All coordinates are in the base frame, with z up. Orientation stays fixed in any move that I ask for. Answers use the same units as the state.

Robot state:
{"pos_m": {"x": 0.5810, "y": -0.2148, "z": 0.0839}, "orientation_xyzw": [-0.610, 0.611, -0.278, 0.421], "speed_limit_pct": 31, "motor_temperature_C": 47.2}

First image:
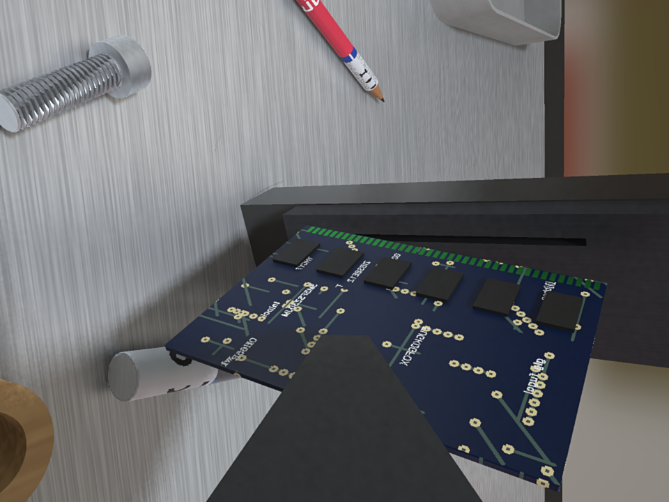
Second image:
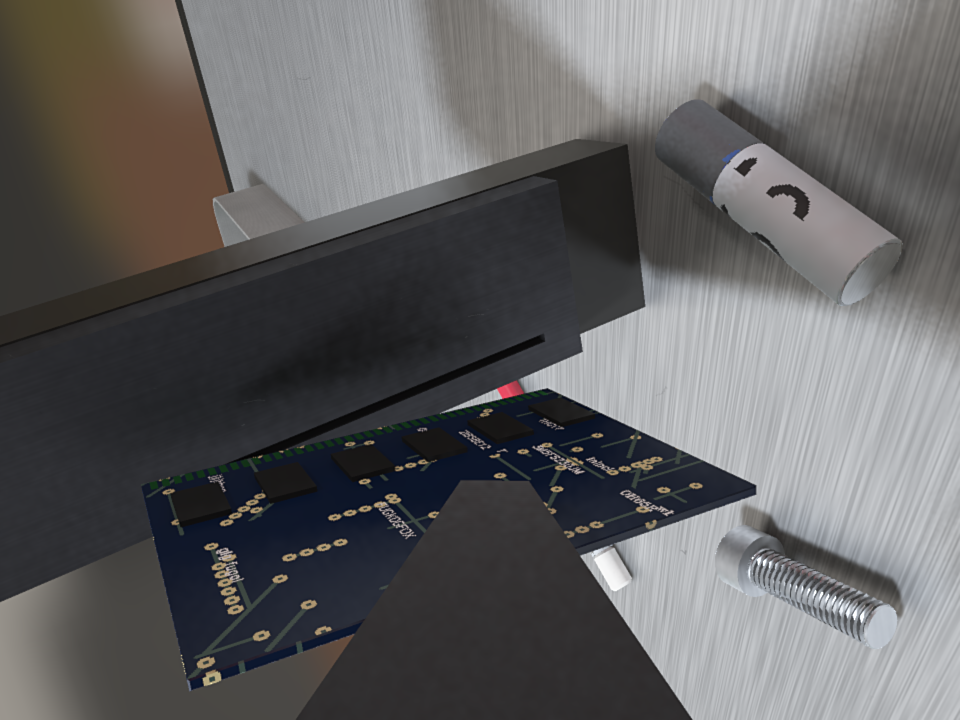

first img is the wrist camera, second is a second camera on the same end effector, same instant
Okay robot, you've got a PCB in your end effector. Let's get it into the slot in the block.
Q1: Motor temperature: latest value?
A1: 47.2 C

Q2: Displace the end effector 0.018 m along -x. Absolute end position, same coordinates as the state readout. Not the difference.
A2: {"x": 0.5630, "y": -0.2148, "z": 0.0839}
